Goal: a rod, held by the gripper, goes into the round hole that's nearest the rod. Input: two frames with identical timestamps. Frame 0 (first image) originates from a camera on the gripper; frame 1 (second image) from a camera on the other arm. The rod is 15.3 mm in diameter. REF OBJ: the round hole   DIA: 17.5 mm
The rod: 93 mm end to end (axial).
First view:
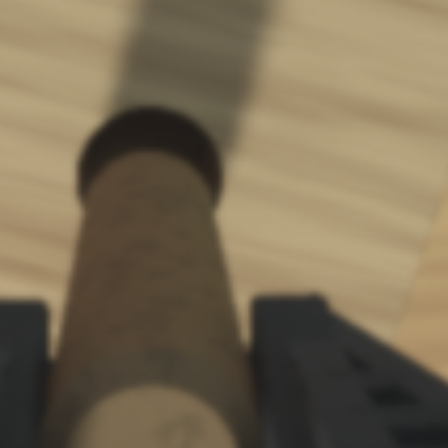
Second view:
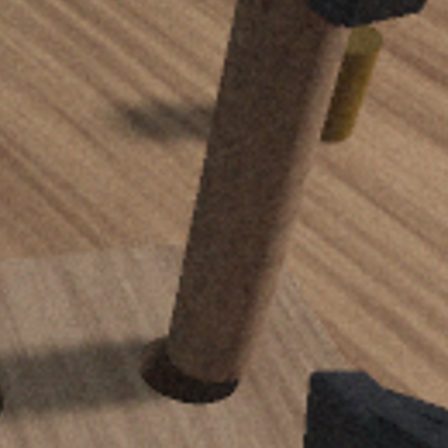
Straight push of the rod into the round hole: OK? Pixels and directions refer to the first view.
No. Tilt the rod's rear end 2.3 degrees toward the bottom of the picture, pivoting on its leading end. Shift the rod 3.9 mm toward the top of the picture. Then guide it straight in.
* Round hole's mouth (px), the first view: [149, 180]
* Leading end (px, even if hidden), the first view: [148, 214]
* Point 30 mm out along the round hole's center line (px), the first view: [150, 240]
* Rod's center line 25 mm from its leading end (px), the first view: [148, 258]
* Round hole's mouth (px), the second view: [189, 368]
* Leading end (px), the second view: [209, 358]
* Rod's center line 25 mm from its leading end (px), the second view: [237, 242]
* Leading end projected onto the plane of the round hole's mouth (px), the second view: [208, 362]
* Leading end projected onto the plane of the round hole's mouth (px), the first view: [148, 212]
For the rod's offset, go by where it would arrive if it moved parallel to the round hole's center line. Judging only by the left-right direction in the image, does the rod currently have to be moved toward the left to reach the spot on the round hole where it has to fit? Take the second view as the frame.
Yes
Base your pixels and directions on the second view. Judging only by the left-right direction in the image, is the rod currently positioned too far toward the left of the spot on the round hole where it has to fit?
No
